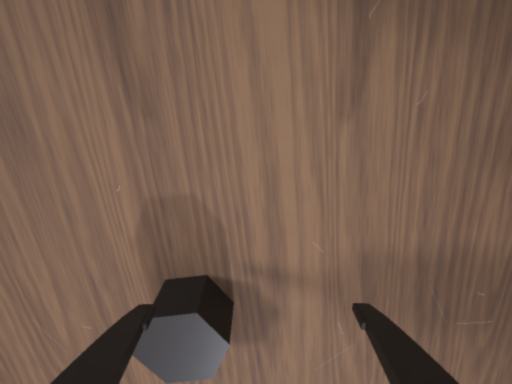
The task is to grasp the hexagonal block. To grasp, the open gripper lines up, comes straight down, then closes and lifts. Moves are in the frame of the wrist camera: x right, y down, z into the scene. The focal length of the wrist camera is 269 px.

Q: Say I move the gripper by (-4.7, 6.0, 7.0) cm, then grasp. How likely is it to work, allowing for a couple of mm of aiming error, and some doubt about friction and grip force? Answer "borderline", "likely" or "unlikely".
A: unlikely

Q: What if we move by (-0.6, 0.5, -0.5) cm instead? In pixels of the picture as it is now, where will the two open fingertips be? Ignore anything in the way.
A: (141, 321) and (343, 320)

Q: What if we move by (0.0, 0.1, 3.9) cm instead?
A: (177, 283) and (331, 282)
